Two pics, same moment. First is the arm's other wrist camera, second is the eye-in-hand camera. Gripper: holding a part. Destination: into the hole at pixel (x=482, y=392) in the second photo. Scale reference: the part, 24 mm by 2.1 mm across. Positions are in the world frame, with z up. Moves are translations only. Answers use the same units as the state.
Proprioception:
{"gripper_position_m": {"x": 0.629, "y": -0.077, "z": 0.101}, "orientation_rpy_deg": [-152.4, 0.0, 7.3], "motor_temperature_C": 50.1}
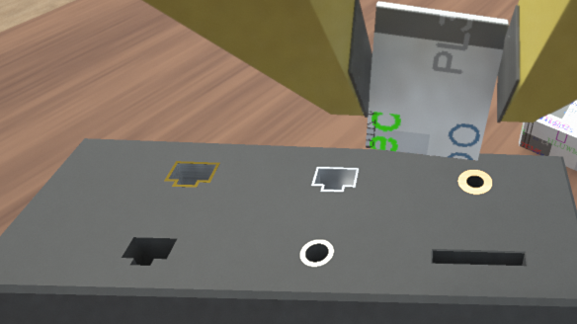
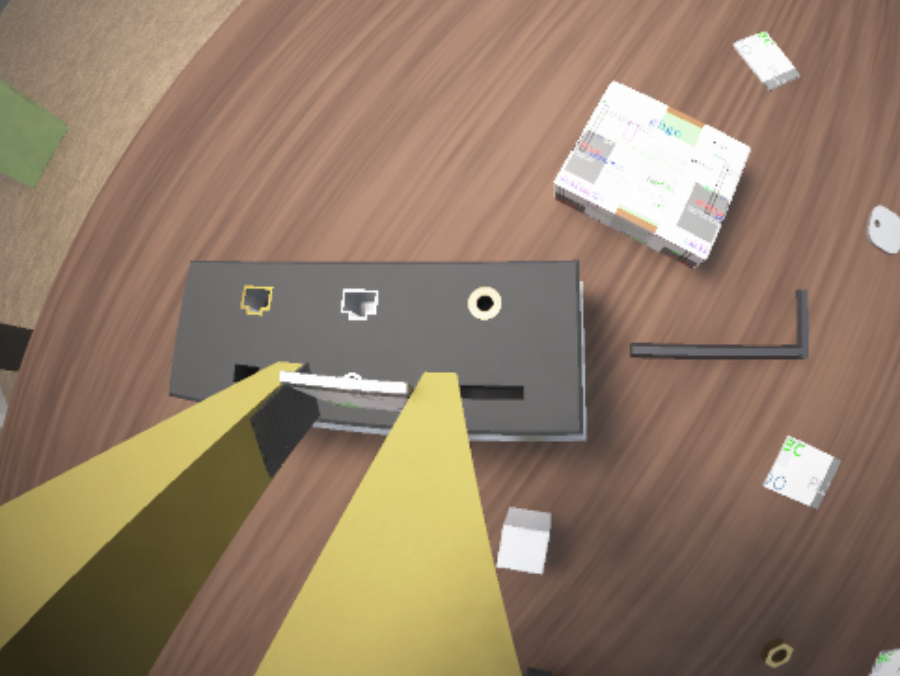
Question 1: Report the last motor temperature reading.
50.1 C

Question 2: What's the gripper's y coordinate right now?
-0.077 m

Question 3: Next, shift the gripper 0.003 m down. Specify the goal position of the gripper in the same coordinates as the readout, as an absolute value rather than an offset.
{"x": 0.629, "y": -0.077, "z": 0.098}
